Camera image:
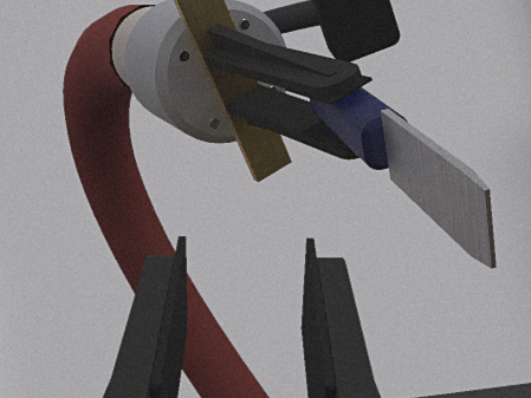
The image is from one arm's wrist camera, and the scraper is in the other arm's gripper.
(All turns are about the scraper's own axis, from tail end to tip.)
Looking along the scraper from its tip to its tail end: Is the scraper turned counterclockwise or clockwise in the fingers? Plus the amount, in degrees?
clockwise, 11°
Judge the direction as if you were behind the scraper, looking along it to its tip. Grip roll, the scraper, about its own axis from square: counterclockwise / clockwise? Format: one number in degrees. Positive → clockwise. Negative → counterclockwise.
-11
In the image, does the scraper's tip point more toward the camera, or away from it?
toward
